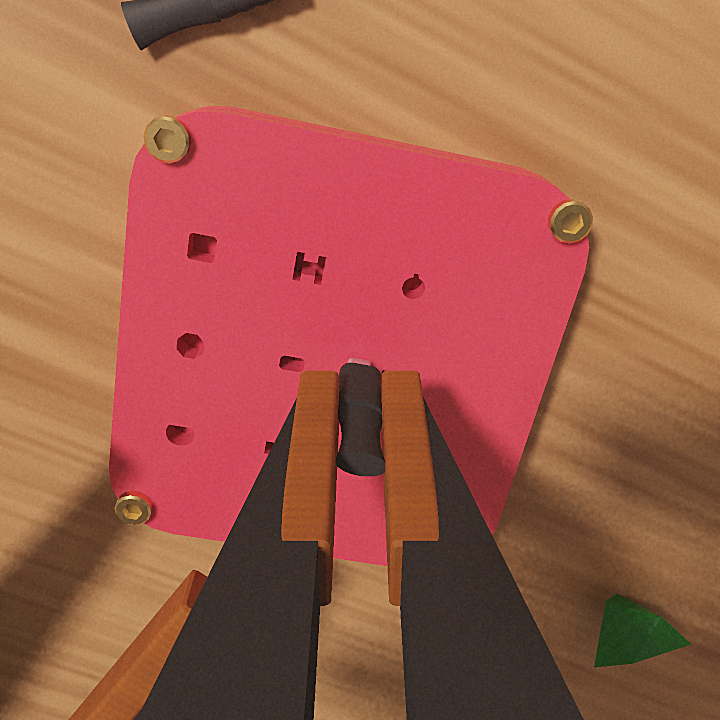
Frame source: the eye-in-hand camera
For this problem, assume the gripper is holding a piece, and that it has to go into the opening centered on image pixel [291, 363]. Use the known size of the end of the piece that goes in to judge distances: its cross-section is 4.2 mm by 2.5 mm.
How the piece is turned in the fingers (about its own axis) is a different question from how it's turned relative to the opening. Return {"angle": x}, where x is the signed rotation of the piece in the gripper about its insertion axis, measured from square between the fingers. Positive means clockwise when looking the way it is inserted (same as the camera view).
{"angle": 12}

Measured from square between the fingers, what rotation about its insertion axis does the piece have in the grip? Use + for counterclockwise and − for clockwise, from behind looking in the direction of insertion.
-12°

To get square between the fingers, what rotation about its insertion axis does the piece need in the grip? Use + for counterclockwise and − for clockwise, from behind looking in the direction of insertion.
12°

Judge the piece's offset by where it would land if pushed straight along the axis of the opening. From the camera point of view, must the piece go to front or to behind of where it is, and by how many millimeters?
To behind, 1.3 mm

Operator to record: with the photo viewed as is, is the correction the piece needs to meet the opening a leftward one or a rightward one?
Leftward
